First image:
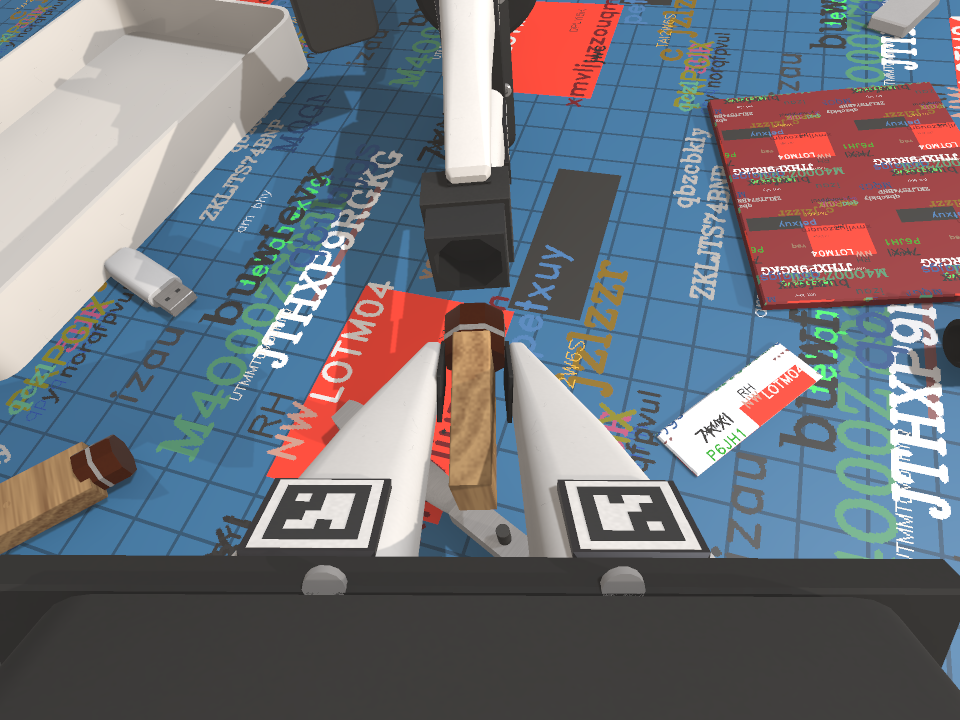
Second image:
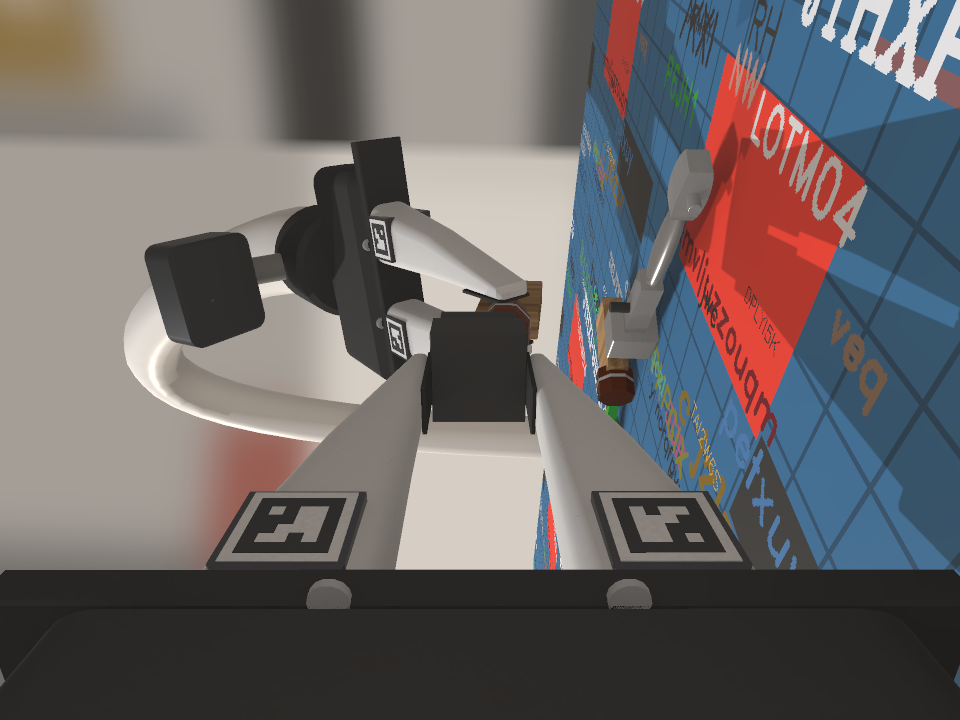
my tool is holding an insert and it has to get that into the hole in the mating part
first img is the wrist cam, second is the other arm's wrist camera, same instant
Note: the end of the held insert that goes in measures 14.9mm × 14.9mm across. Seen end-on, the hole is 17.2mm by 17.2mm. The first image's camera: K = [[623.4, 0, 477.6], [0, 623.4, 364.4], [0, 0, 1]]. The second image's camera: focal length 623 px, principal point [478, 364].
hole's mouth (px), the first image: [468, 264]
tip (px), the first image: [475, 318]
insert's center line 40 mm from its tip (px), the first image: [474, 466]
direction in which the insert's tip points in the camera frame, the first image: [0.00, -0.88, 0.47]
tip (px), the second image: [503, 335]
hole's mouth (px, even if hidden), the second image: [478, 346]
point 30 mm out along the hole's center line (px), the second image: [478, 314]
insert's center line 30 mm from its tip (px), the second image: [511, 306]
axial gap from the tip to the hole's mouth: 1.2 cm
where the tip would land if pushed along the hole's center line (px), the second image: [505, 349]
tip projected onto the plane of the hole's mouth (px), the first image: [475, 283]
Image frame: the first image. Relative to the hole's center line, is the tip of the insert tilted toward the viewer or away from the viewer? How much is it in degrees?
toward, 7.3°
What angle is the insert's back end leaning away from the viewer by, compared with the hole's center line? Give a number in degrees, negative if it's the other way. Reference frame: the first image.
7.3
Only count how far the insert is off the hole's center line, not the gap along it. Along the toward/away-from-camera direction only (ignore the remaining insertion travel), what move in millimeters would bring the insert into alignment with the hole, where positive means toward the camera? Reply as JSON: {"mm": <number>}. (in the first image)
{"mm": 7}
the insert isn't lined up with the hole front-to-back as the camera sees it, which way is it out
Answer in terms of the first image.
back, away from the camera
